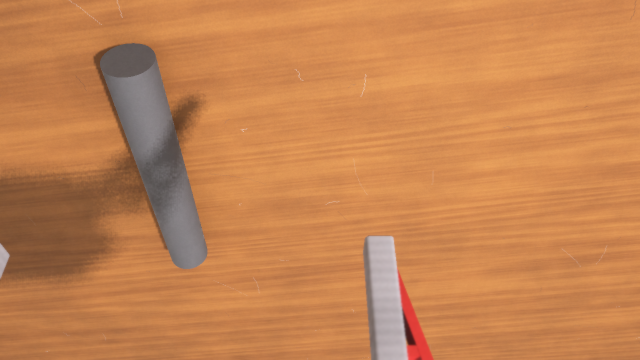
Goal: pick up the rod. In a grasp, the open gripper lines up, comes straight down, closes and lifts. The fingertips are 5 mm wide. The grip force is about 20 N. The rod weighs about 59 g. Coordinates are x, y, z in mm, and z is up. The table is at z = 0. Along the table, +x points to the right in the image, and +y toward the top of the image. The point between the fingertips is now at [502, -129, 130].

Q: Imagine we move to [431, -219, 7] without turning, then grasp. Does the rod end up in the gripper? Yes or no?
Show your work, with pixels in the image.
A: Open fingertips: [27, 137] and [196, 137]
Their height above the table: 7 mm
Way in: clear.
The fingers overlap it by 17 mm from their tips.
Width at the pads: 24 mm
Once gripped, the pads press on it about 5° from head-on.
Weight: about 59 g
Center of mass: [164, 176], 25 mm horizontally from the middle of where it's gripped
The pads can hold that.
Answer: Yes
